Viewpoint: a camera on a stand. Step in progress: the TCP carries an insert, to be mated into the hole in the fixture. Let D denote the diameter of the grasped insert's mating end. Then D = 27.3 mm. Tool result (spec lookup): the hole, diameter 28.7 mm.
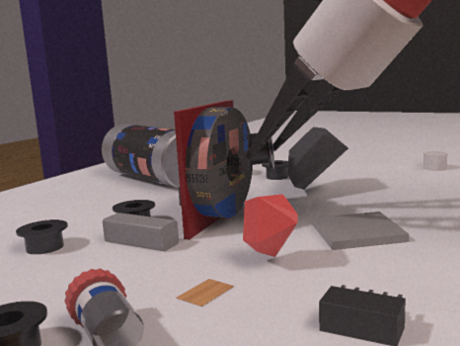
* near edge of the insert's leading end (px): x=249, y=148
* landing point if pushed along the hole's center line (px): x=235, y=148
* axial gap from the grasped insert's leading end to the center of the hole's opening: 15.2 mm
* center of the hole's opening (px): x=234, y=164
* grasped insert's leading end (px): x=251, y=149
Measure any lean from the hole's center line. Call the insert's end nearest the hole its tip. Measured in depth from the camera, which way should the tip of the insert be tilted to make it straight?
Away from the camera
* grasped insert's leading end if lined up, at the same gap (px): x=250, y=165
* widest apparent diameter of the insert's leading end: 32 px
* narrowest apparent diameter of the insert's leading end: 4 px
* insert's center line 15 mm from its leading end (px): x=268, y=147
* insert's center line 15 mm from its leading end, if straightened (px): x=267, y=149
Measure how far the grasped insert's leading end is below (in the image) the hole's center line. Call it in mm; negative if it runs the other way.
-13.6
